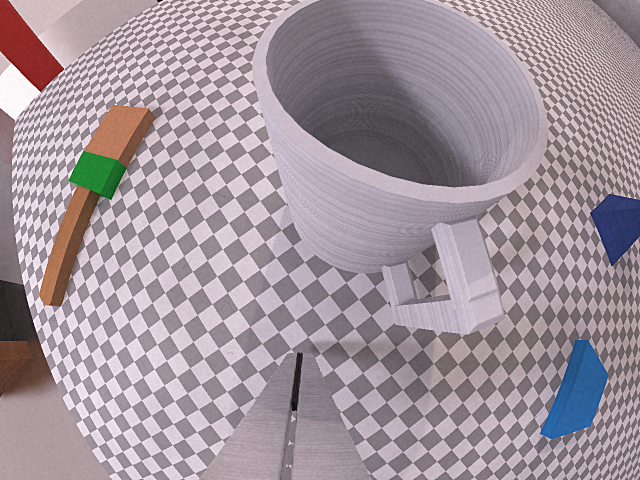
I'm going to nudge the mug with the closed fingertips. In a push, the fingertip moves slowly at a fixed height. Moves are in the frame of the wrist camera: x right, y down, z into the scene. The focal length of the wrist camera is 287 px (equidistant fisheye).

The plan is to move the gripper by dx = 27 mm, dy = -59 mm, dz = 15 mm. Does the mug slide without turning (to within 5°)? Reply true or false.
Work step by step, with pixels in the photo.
The push goes from [300, 356] to [355, 234].
In the photo, it goes mostly up.
The center of mass is at [382, 173]. Projected to the push's height, it's at [370, 201].
The push's line passes through the center of mass.
Pushing up, through the center of mass, slides it with almost no turn.
Answer: true
